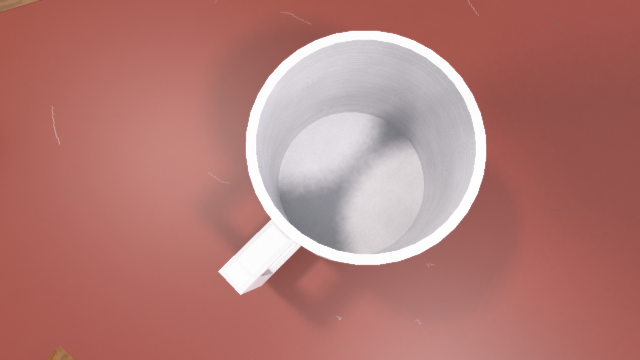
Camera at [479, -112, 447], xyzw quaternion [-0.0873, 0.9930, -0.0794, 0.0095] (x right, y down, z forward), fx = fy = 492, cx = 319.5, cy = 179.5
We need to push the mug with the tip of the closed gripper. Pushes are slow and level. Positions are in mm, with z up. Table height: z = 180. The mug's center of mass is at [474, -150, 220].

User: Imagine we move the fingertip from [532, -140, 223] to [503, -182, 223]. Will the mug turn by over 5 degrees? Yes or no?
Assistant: Yes
